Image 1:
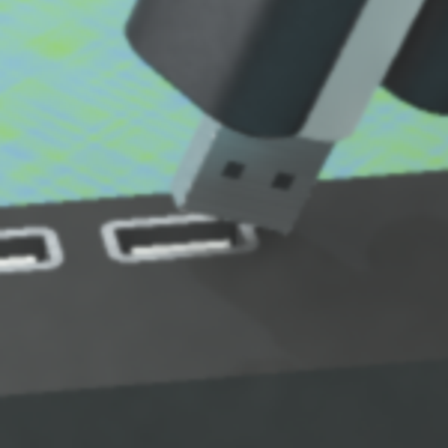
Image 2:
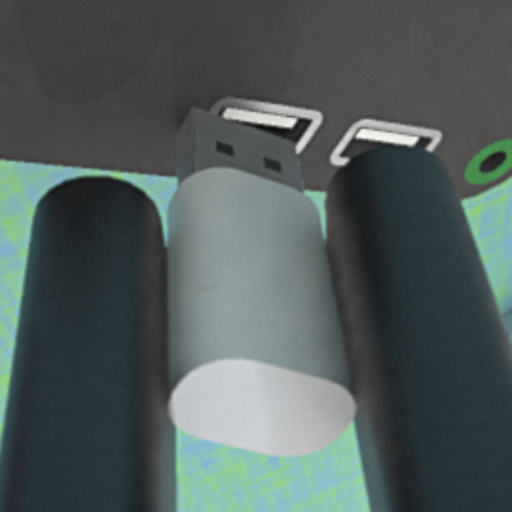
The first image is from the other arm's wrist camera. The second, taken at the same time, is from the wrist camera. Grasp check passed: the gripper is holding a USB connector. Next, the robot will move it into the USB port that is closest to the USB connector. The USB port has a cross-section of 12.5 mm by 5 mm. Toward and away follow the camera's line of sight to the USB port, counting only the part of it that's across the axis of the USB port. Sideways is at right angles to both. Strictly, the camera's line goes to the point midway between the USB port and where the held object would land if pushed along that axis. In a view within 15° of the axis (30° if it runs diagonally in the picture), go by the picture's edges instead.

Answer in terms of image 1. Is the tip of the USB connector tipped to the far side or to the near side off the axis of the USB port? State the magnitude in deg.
5° to the near side
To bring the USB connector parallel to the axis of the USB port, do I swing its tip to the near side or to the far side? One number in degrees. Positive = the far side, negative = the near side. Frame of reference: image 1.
5
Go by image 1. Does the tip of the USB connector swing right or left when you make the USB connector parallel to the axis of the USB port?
right
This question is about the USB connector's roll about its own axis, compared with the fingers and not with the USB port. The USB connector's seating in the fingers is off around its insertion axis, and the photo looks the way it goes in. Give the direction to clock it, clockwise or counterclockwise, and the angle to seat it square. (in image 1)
counterclockwise, 30°
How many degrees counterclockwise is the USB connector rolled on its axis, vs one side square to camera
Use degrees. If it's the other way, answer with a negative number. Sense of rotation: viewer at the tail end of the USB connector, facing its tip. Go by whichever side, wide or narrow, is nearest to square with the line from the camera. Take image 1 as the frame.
27
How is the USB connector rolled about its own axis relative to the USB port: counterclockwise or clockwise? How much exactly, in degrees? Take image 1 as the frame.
2° counterclockwise
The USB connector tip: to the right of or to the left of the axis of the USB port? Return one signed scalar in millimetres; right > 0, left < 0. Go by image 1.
5
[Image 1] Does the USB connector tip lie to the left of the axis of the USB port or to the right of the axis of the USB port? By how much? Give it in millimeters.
5 mm right
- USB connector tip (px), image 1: x=228, y=211
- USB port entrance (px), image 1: x=179, y=236
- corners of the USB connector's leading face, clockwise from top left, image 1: x=167, y=186, x=277, y=210, x=289, y=235, x=177, y=211
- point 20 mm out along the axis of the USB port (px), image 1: x=189, y=58
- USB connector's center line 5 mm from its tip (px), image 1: x=249, y=169
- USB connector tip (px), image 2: x=236, y=139
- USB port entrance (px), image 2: x=259, y=129
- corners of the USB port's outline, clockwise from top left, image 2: x=222, y=104, x=314, y=118, x=292, y=151, x=201, y=139
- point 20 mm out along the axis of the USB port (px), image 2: x=336, y=267
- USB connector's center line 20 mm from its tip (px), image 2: x=249, y=272
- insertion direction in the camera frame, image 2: [-0.36, -0.74, 0.57]
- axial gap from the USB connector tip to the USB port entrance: 3 mm
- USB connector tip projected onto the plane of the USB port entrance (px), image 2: x=226, y=121
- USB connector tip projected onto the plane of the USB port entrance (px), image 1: x=226, y=235
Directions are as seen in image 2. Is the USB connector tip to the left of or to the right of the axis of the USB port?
left
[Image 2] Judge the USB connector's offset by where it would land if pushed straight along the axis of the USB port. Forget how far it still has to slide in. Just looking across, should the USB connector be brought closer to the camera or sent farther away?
farther away
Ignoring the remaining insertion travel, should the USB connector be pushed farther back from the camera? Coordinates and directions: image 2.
Yes.
